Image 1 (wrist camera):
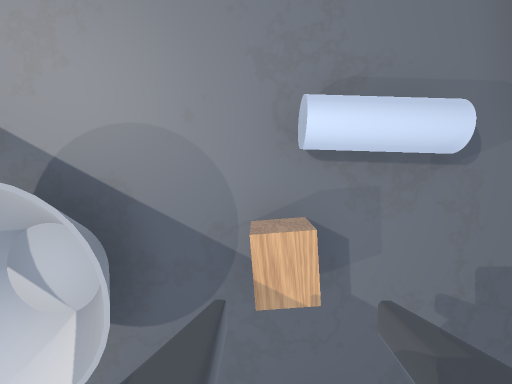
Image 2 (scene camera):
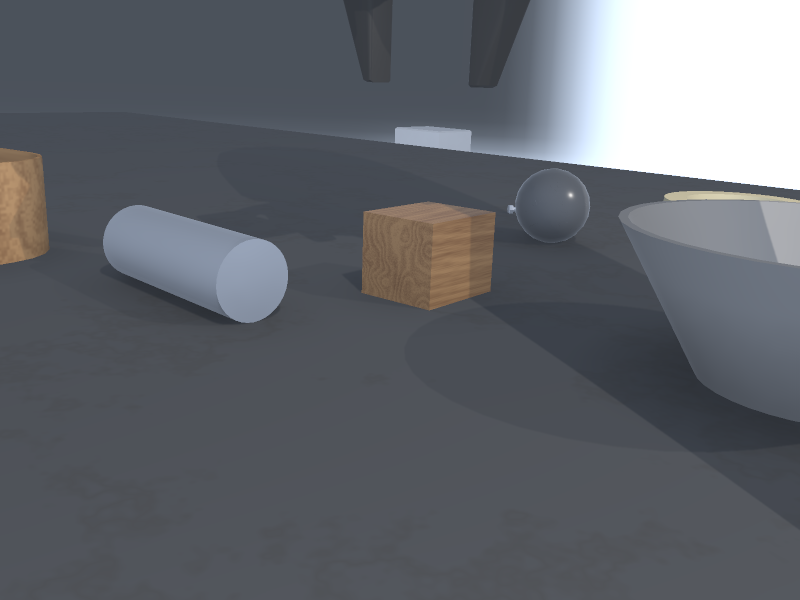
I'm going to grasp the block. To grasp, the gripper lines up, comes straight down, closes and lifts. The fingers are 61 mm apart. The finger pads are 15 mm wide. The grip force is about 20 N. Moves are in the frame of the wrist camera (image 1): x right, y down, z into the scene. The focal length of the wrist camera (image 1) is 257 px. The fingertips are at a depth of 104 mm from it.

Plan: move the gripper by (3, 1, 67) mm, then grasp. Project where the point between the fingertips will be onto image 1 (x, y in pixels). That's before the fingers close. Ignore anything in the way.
(288, 269)

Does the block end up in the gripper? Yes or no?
Yes
